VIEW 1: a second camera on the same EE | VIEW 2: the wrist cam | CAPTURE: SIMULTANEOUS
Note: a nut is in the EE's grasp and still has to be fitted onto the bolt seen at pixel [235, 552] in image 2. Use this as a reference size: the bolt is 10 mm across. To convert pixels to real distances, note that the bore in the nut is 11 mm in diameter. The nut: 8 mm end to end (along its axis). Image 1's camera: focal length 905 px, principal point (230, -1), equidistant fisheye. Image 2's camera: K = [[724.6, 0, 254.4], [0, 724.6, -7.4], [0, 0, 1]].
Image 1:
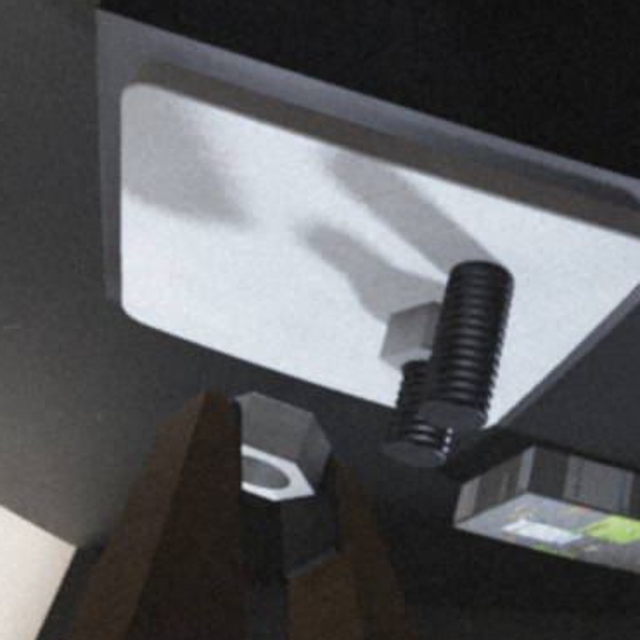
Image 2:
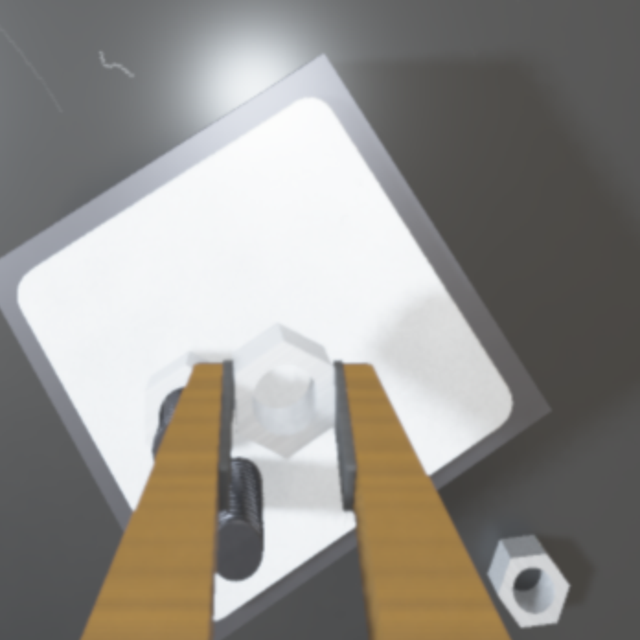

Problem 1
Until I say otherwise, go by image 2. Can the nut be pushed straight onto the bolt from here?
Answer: Not yet. Swing the nut's rear end 5 deg left and 4 deg closer to the camera, pivoting on its leading end. Shift the nut 8 mm left and 28 mm farther from the camera. Then slide it straight on.
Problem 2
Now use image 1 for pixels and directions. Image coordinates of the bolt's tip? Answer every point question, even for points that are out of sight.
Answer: (451, 417)
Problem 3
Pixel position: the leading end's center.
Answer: (273, 424)
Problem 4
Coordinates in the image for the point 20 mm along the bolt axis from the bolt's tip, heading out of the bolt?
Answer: (415, 559)
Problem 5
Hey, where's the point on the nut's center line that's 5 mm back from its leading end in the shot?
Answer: (262, 452)
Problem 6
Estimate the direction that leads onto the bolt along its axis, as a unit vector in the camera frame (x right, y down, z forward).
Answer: [0.32, -0.66, 0.68]
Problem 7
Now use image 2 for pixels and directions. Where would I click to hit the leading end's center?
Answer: (279, 375)
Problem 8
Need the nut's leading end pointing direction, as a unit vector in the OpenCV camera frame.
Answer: [-0.09, 0.06, 0.99]
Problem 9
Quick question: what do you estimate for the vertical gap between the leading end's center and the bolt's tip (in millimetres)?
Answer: 1 mm
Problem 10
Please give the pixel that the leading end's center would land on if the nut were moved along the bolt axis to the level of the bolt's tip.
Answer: (278, 373)
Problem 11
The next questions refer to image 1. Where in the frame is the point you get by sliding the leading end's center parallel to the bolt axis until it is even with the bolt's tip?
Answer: (275, 417)
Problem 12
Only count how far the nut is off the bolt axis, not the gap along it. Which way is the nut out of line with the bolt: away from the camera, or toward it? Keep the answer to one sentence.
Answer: It is out of line away from the camera.
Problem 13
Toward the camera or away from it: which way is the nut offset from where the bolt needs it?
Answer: Away
